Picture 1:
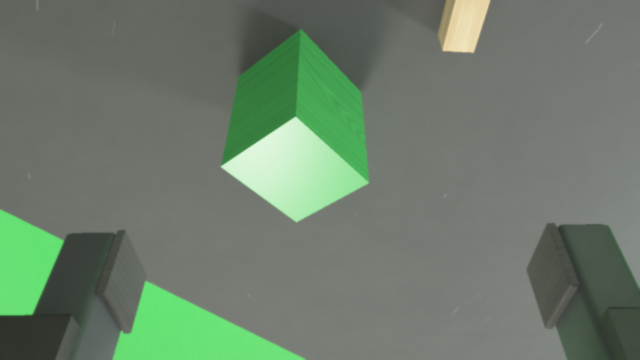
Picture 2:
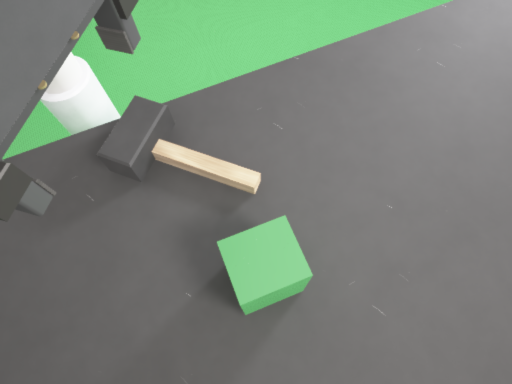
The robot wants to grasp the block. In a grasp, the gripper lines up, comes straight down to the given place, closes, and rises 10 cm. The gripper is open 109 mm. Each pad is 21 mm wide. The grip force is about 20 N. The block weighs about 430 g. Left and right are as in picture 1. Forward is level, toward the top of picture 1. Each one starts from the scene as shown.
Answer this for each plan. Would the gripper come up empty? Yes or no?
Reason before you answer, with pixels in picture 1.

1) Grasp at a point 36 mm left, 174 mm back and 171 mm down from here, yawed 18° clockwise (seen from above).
Open fingertips: (204, 186) and (347, 213)
Their height above the table: 81 mm
Way in: clear.
The fingers overlap it by 18 mm from their tips.
They meet a corner or a slope.
That's too steep for friction to hold.
Answer: Yes

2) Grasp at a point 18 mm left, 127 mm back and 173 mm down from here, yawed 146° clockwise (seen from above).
Open fingertips: (240, 184) and (368, 117)
Their height above the table: 79 mm
Way in: clear.
The fingers overlap it by 21 mm from their tips.
Width at the pads: 66 mm
Once gripped, the pads press on it head-on.
Weight: about 430 g
Center of mass: (298, 125), 2 mm horizontally from the middle of where it's gripped
The pads can hold that.
Answer: No
